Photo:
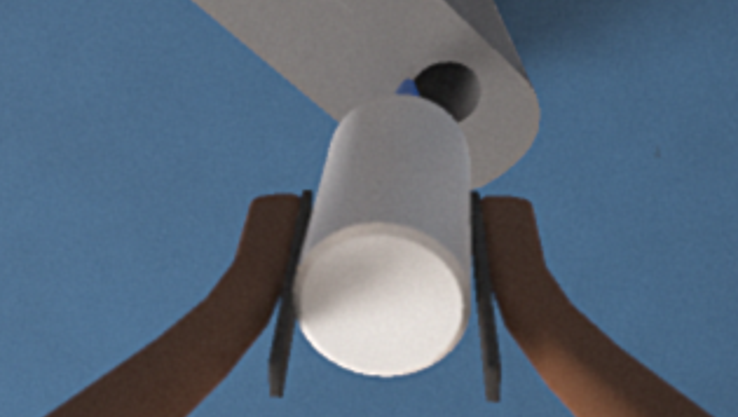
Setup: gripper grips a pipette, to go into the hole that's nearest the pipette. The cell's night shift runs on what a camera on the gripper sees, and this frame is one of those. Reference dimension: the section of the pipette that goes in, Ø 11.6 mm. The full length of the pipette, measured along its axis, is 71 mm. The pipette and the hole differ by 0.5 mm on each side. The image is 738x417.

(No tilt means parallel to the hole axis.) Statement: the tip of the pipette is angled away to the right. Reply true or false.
true
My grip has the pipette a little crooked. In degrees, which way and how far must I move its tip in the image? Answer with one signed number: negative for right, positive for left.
7°
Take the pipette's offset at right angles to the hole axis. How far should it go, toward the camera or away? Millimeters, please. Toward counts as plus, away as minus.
-4.0 mm
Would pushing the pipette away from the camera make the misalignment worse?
No
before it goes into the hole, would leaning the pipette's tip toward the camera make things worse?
no
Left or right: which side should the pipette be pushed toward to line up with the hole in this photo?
right
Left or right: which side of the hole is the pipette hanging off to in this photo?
left
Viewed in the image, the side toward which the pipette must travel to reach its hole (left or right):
Right
